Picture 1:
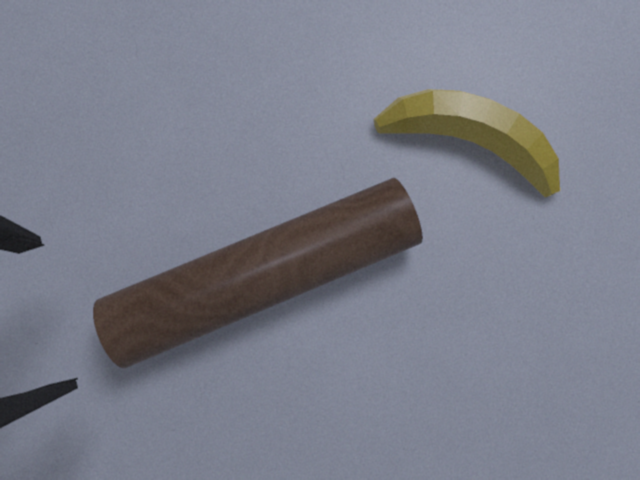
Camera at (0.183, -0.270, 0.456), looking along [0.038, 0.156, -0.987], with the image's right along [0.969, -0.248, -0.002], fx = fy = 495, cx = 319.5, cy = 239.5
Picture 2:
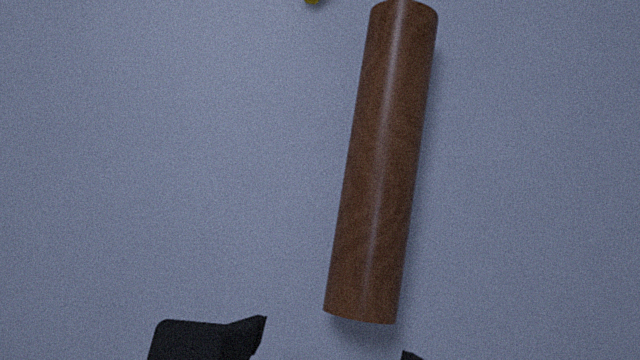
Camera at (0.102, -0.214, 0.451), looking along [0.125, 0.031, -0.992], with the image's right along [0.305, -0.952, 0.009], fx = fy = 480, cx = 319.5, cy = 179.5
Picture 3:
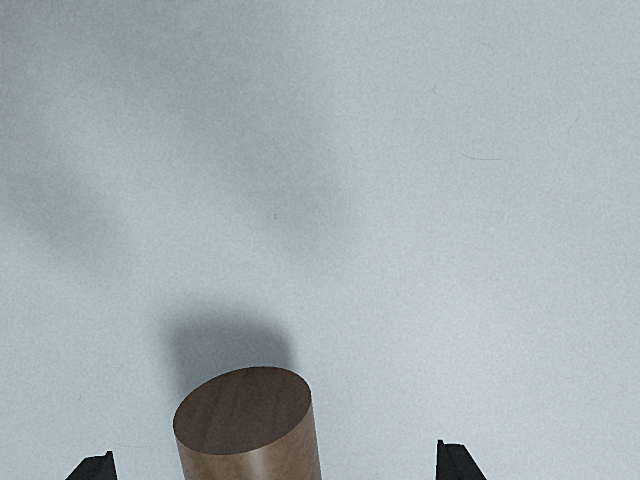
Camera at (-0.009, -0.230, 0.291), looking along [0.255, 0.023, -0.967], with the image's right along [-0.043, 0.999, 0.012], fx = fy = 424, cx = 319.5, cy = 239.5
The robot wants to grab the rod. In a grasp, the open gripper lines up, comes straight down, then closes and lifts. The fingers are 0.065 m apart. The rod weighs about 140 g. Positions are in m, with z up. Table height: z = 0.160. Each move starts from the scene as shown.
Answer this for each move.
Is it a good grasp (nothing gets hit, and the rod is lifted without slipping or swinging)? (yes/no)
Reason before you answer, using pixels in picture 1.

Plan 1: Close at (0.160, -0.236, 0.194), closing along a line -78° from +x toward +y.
Open fingertips: (236, 213) and (288, 323)
Their height above the table: 0.034 m
Way in: clear.
The fingers overlap it by 0.007 m from their tips.
They meet a corner or a slope.
That's too steep for friction to hold.
Answer: no

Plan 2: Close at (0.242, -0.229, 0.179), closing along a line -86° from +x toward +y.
Open fingertips: (384, 170) and (423, 277)
Their height above the table: 0.019 m
Way in: clear.
The fingers overlap it by 0.022 m from their tips.
Width at the pads: 0.040 m
Once gripped, the pads press on it head-on.
Weight: about 140 g
Center of mass: (262, 270), 0.085 m horizontally from the middle of where it's gripped
The pads can hold that.
Answer: yes
